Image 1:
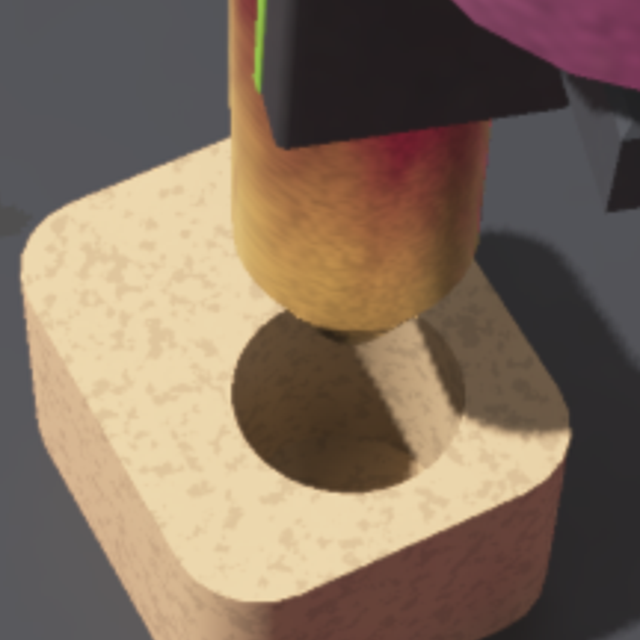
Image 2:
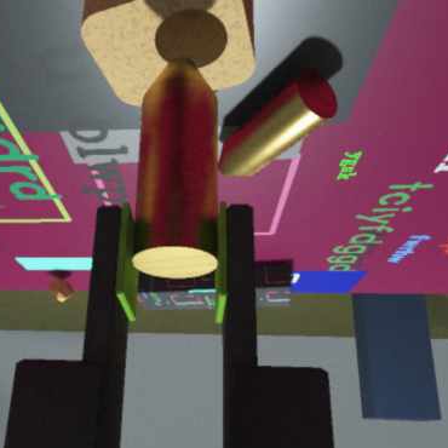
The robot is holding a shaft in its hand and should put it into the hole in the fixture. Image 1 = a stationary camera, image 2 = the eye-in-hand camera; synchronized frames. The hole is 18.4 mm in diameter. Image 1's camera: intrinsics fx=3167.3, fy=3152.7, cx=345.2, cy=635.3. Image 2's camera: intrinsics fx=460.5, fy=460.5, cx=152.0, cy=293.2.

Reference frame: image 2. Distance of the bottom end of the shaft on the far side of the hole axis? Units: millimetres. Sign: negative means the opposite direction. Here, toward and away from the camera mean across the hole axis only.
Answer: -0.4
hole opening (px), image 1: (348, 392)
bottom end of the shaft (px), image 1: (351, 304)
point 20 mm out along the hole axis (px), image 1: (355, 248)
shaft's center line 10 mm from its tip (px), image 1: (355, 229)
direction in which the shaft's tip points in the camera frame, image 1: [-0.03, 0.46, 0.89]
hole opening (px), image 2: (190, 41)
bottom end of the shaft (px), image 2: (180, 69)
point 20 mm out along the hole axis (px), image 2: (189, 107)
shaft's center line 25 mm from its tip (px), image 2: (178, 157)
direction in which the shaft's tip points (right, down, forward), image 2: [0.04, -0.95, 0.30]
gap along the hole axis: 9.0 mm
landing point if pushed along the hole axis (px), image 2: (181, 39)
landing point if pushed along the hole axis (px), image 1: (348, 367)
